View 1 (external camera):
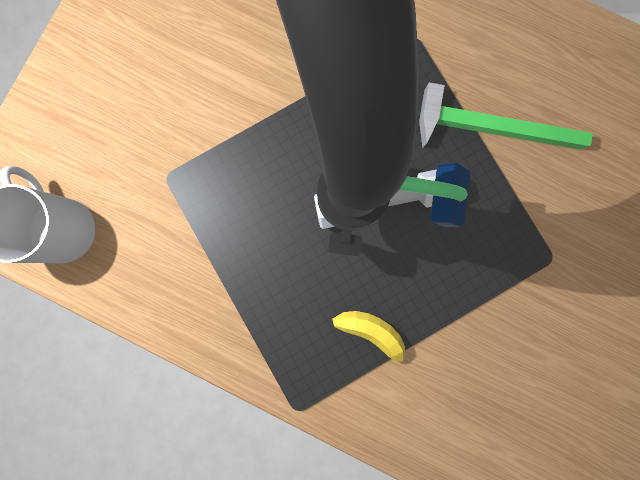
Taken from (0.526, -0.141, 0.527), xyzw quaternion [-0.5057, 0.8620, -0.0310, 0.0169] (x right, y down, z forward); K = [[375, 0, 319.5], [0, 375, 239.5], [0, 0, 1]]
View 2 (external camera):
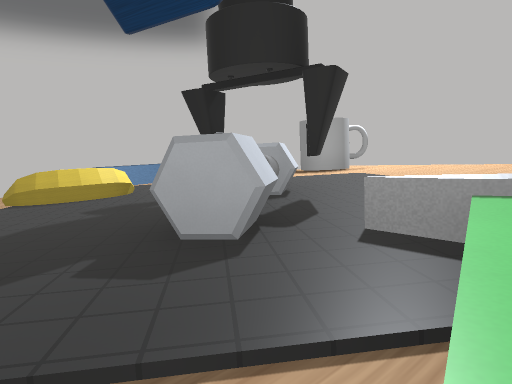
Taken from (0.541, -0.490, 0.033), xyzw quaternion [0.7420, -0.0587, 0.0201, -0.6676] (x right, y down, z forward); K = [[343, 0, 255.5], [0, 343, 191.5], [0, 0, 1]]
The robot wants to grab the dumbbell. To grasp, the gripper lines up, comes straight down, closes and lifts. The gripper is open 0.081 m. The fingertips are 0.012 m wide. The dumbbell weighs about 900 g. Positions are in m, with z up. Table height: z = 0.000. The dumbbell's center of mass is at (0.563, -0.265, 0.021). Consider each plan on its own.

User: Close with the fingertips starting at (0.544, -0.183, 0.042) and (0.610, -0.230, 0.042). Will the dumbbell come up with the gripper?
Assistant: No

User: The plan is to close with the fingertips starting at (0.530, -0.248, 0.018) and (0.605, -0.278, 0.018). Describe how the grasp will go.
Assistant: It's held firmly, and lifts cleanly.

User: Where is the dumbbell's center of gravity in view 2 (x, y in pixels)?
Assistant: (251, 173)
